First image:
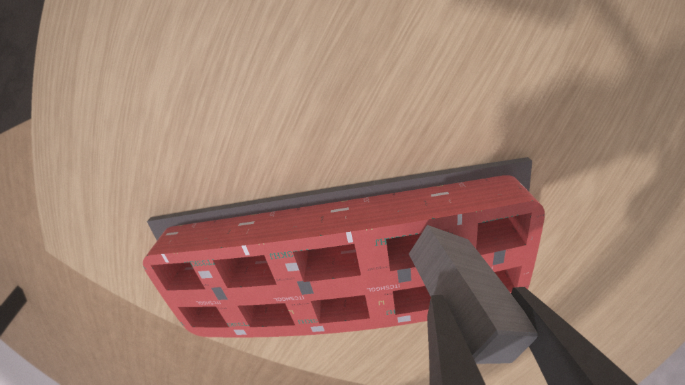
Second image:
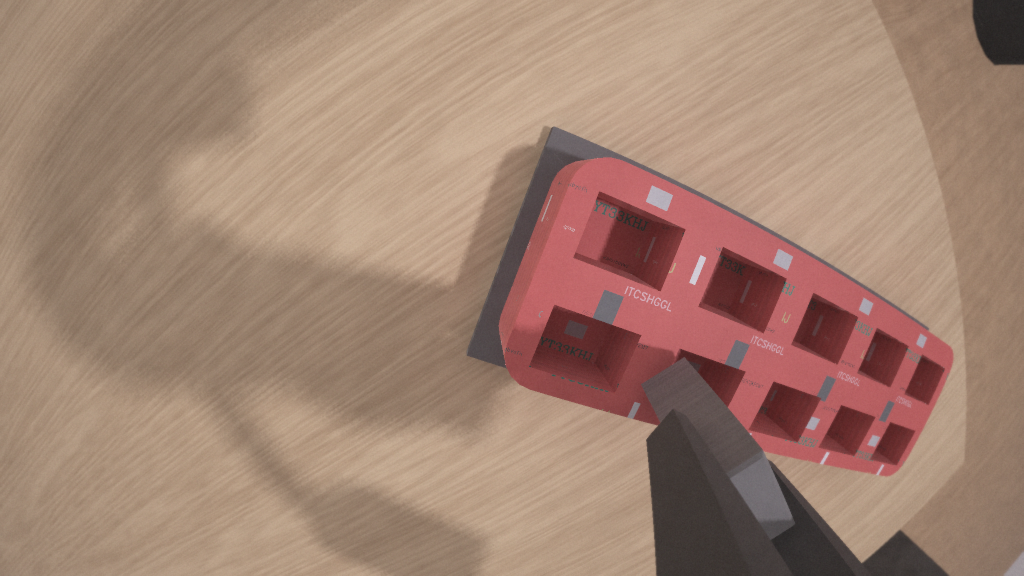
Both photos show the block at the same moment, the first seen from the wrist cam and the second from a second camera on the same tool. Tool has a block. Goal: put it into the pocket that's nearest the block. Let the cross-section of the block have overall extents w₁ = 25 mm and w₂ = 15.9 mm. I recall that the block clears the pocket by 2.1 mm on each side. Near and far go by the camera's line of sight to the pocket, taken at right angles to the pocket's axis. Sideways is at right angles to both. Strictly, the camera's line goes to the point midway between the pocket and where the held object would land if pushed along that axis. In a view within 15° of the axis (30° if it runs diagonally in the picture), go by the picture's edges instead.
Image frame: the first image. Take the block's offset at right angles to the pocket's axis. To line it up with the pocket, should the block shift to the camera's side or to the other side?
the other side
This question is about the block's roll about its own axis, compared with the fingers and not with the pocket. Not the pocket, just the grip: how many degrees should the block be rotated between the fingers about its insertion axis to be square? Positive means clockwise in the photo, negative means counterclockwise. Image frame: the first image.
-25°
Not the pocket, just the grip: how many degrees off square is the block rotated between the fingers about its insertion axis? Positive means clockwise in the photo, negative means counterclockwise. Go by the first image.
25°
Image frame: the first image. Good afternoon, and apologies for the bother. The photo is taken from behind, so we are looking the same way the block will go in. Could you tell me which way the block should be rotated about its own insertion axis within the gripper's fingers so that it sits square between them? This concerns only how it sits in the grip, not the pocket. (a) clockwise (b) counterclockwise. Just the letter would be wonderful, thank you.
b
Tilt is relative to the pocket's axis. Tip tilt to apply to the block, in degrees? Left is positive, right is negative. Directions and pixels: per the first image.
-9°
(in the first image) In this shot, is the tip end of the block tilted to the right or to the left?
It's tilted to the left.
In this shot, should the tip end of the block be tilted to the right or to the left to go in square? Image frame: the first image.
It should be tilted to the right.
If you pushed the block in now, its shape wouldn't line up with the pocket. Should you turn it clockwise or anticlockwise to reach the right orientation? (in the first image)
Turn it anticlockwise.
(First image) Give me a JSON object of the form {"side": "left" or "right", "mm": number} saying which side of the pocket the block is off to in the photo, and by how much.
{"side": "right", "mm": 9.6}
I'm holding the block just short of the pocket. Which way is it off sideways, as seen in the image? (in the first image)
Right.
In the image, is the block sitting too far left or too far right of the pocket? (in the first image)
Right
